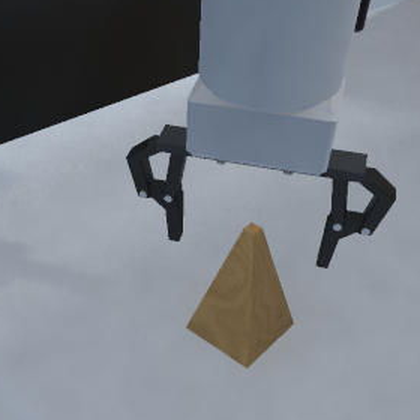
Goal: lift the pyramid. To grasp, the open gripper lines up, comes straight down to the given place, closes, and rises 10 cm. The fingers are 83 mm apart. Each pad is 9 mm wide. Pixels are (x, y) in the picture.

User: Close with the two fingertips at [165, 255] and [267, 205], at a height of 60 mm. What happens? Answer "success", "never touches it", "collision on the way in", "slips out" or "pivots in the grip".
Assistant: never touches it
